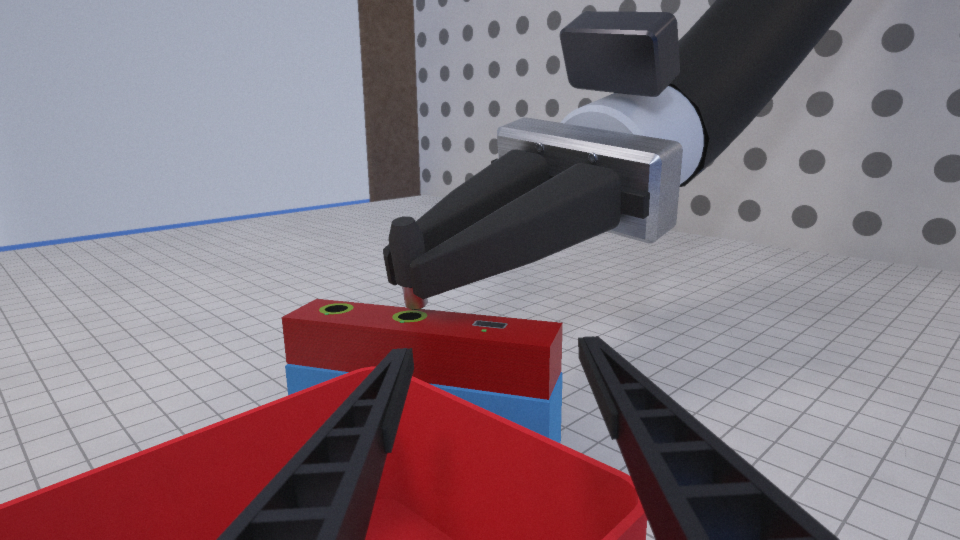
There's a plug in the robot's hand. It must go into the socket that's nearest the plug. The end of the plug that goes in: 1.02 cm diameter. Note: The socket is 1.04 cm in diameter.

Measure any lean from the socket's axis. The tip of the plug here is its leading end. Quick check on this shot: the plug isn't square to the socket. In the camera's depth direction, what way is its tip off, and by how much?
Away from the camera, 14°
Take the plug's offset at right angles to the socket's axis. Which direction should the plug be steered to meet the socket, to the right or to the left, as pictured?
It should be steered to the left.
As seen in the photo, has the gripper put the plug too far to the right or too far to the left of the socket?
It has put it too far to the right.
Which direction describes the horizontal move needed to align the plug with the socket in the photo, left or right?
Left
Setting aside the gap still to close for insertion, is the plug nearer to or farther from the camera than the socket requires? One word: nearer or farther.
farther
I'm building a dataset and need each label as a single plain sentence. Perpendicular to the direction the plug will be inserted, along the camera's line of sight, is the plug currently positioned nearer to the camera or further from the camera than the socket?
It is positioned further from the camera.
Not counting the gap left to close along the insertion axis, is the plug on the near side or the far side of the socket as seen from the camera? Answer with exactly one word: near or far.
far
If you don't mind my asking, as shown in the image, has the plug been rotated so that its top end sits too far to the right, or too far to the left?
Its top end sits 6° too far to the left.
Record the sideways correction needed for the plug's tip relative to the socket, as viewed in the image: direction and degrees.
Left, 6°
